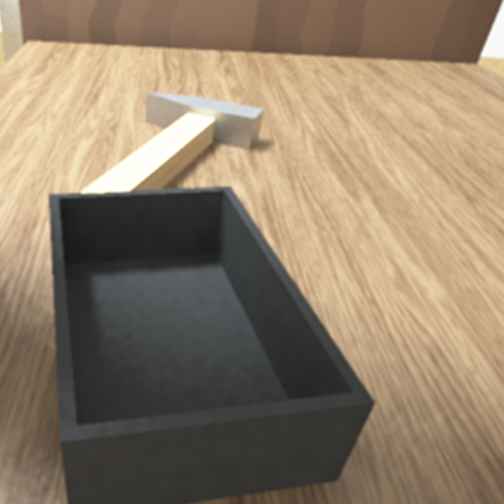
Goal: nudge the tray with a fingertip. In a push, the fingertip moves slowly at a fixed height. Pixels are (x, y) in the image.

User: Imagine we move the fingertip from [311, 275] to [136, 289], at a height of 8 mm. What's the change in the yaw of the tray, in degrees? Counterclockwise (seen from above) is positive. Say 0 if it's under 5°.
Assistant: 35
